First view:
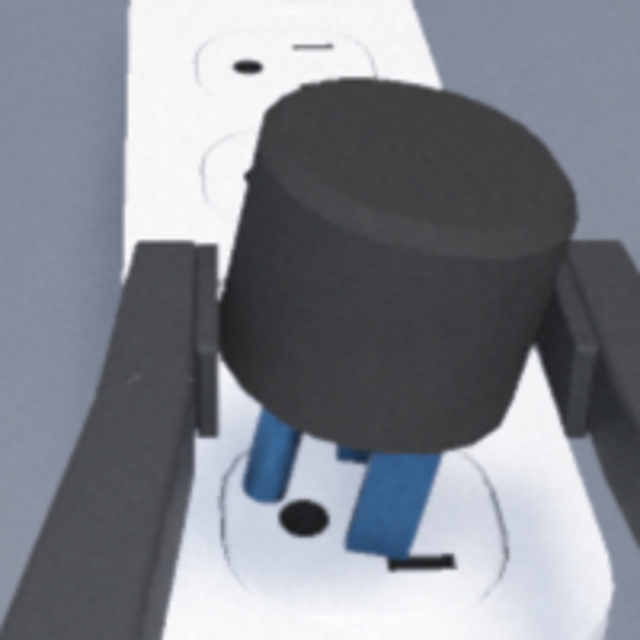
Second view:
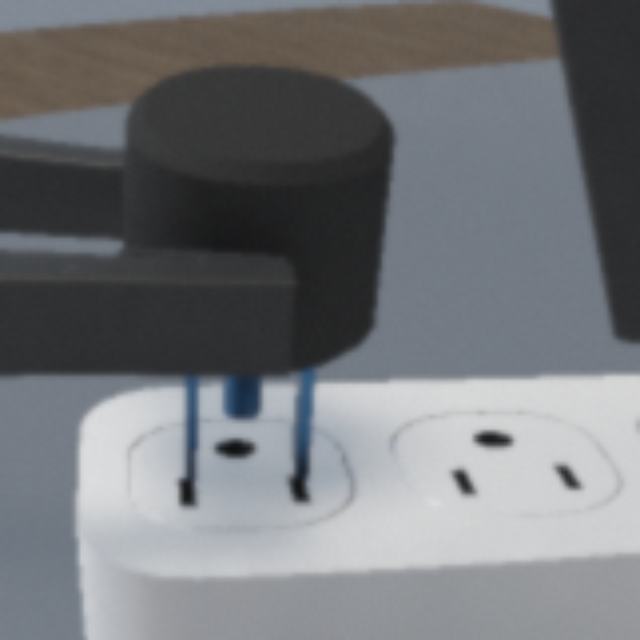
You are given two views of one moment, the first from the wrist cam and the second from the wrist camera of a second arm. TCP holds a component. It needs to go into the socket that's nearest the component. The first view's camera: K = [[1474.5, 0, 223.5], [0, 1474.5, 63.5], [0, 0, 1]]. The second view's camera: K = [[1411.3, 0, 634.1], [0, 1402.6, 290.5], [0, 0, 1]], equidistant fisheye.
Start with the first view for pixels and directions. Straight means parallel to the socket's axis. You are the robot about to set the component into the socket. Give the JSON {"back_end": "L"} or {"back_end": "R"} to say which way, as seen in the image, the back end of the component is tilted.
{"back_end": "R"}

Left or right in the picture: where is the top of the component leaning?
Right

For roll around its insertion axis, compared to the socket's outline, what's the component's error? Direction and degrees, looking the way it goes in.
Clockwise 3°

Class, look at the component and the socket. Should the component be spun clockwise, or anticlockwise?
anticlockwise

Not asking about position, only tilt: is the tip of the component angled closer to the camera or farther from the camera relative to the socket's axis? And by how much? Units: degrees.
closer, 2 deg

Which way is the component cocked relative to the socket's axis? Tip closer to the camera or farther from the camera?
closer

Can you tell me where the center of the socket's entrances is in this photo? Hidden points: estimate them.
(361, 516)

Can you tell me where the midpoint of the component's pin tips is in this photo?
(320, 499)

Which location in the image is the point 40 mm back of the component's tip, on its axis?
(416, 168)

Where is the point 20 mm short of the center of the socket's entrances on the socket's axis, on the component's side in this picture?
(371, 363)

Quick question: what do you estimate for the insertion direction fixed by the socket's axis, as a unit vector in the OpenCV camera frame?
[0.00, 0.88, 0.48]

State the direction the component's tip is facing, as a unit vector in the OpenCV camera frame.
[-0.19, 0.87, 0.45]

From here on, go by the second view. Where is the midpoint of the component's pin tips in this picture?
(243, 441)

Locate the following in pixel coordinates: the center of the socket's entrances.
(239, 470)

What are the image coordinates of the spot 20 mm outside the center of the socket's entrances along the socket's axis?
(240, 308)

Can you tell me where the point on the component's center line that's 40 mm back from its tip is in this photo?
(260, 129)

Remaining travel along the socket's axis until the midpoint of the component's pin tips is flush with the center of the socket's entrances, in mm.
1.7 mm

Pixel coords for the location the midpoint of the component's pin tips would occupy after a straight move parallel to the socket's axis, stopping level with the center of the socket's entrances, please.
(243, 454)

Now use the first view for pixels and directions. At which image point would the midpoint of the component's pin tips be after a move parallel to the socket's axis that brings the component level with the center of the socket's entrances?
(319, 511)

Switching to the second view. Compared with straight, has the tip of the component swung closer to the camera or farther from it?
farther

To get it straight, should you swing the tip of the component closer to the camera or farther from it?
closer

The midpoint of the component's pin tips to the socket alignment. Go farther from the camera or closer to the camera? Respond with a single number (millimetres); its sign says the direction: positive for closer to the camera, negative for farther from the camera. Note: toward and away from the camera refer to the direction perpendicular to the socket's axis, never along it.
+4.2
